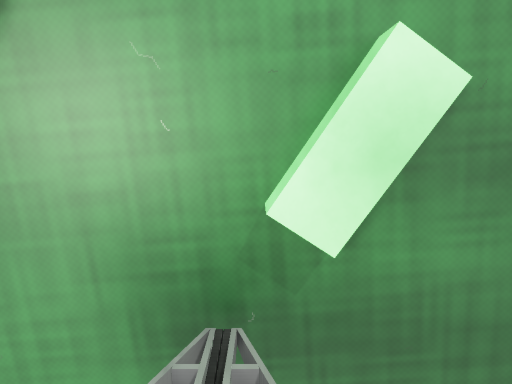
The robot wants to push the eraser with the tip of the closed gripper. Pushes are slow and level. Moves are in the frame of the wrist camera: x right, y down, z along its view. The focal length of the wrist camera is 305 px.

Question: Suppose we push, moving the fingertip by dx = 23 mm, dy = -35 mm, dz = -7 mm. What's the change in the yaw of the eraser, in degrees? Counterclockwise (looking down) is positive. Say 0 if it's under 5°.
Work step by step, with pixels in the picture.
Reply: The push goes from (223, 335) to (305, 223).
In the picture, it goes mostly up.
The center of mass is at (356, 147).
The push's line passes through the center of mass.
Pushing up, through the center of mass, slides it with almost no turn.
Answer: 0
